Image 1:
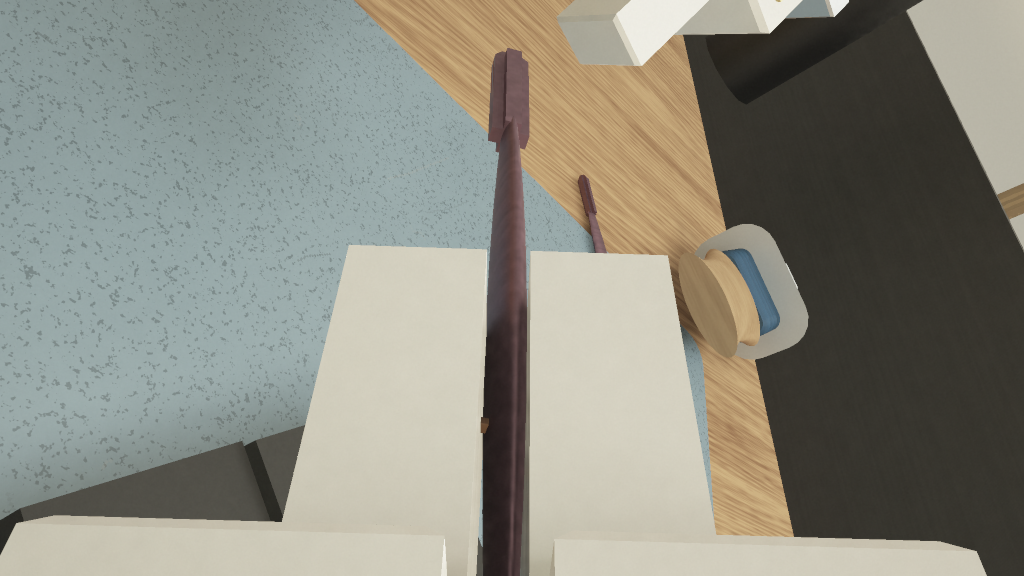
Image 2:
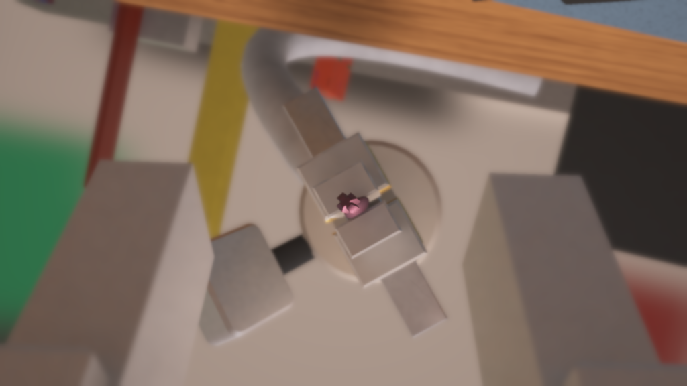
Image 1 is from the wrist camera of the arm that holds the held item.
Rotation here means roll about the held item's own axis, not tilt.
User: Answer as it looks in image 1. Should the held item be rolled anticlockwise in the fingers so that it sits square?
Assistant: yes
